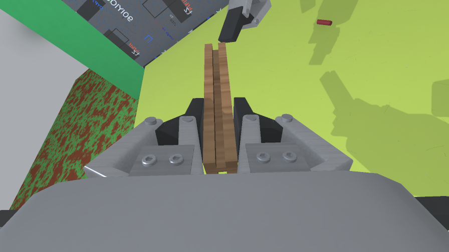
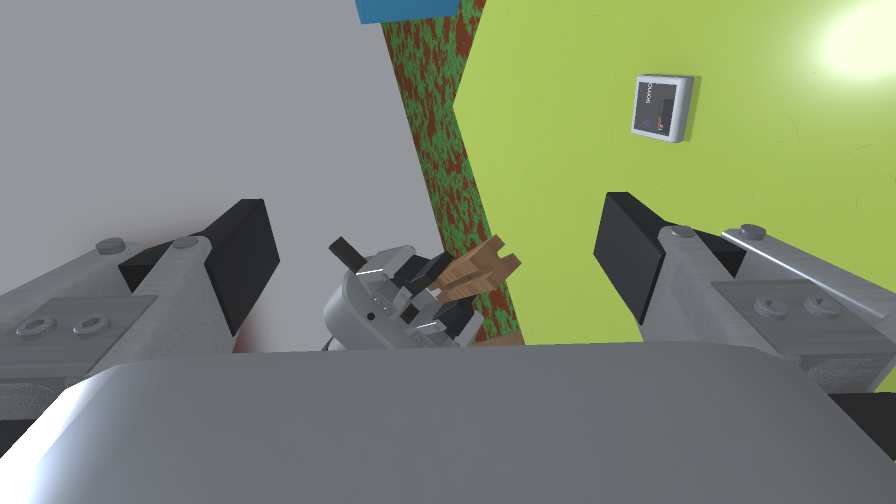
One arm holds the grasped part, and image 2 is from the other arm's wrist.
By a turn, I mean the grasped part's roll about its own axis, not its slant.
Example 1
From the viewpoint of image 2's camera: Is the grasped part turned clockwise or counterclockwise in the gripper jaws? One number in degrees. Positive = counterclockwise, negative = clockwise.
-4
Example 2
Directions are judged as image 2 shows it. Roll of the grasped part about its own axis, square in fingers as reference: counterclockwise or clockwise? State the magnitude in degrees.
Clockwise, 4°
